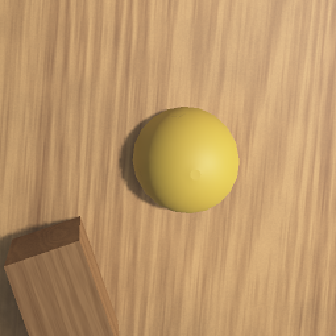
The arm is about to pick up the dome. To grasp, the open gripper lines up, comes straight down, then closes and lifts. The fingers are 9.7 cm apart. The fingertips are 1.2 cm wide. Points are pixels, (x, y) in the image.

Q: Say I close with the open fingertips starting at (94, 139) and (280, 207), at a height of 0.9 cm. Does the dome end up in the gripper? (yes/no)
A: yes
